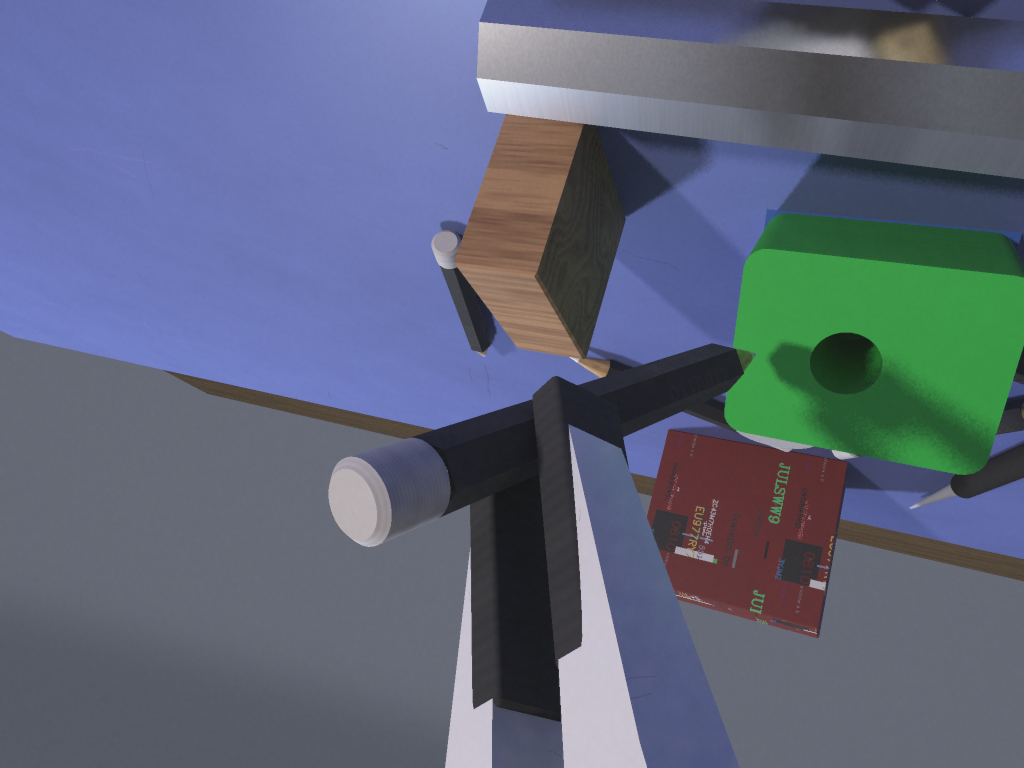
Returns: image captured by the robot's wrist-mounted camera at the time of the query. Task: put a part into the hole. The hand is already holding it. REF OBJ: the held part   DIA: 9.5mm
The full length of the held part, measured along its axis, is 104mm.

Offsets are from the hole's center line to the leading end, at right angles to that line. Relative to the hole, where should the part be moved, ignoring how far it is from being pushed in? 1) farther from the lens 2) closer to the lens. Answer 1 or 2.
1

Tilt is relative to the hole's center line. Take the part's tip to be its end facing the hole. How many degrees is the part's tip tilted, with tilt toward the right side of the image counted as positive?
16°

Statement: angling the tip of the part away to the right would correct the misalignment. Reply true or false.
false

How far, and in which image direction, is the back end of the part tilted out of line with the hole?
16° to the left

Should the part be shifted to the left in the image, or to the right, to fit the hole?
It should be shifted to the right.

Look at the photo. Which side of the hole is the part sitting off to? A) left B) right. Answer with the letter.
A

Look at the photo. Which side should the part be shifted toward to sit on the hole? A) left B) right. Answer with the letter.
B

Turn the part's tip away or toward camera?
toward

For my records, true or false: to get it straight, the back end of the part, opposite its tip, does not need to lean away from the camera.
False

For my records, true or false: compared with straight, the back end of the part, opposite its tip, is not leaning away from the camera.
True
